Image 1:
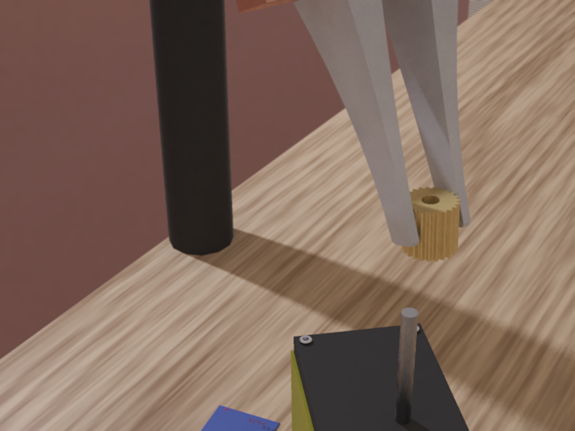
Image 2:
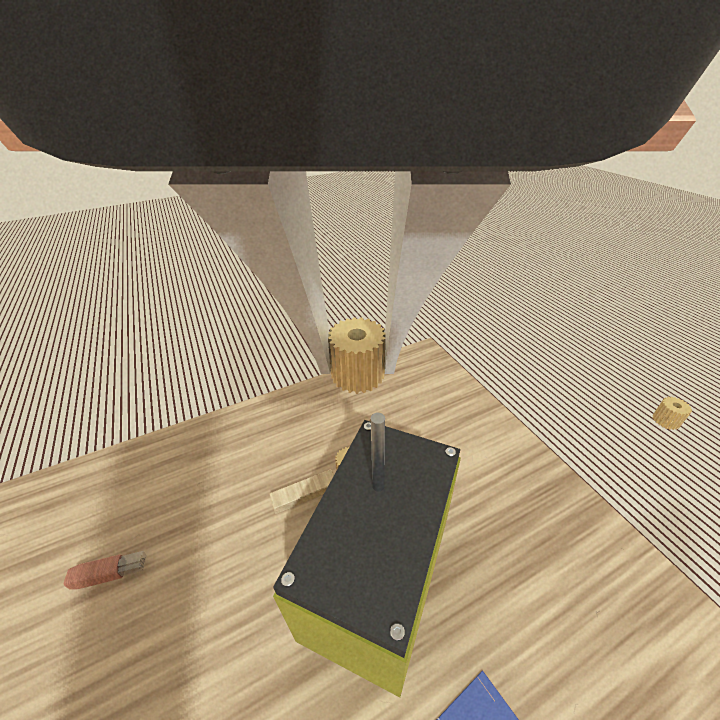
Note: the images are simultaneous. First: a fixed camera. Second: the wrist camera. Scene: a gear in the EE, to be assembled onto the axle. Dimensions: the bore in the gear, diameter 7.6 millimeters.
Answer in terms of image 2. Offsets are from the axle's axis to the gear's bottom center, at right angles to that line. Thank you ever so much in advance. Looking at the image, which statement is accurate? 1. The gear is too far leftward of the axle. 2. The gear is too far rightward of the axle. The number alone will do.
1

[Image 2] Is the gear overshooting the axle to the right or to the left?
left

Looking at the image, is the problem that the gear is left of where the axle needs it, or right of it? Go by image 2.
It's left of it.

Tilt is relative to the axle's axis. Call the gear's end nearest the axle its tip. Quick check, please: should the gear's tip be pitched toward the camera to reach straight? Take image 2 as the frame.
Yes

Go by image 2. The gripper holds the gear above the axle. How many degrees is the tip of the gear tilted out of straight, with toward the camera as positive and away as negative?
-2°
